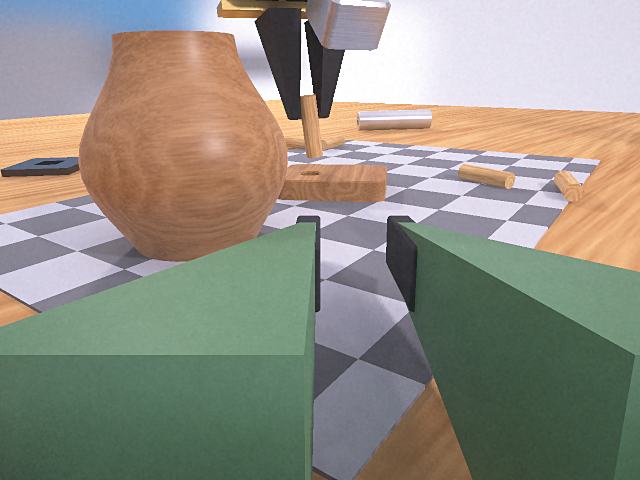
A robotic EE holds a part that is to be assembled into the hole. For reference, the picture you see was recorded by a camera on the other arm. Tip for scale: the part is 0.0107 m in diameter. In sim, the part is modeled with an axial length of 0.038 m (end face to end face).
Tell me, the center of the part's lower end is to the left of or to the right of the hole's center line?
right
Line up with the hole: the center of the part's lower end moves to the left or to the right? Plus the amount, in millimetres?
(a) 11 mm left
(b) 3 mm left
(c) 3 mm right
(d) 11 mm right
b
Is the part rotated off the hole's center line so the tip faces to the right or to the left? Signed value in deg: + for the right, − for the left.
6
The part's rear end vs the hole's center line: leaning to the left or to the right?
left
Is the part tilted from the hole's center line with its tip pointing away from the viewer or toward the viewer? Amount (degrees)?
away, 5°
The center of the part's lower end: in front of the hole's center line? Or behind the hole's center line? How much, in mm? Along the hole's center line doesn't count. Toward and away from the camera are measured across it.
Can't tell exactly from this view: somewhere between 3 mm behind and 17 mm behind. I'd look again from closer, or from another side.
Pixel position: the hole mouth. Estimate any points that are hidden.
[310, 173]
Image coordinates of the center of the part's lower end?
[314, 155]
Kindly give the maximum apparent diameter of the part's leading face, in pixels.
16 px
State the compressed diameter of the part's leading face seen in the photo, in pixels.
4 px
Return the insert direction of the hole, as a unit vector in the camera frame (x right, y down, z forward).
[0.02, 0.94, 0.34]
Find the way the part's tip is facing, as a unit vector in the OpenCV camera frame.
[0.12, 0.90, 0.42]
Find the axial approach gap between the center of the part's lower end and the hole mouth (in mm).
10 mm
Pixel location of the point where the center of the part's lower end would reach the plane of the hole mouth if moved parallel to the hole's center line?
[315, 171]
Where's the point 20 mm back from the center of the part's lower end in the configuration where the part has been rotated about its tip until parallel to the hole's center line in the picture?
[314, 124]
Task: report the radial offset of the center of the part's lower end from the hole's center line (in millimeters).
7 mm
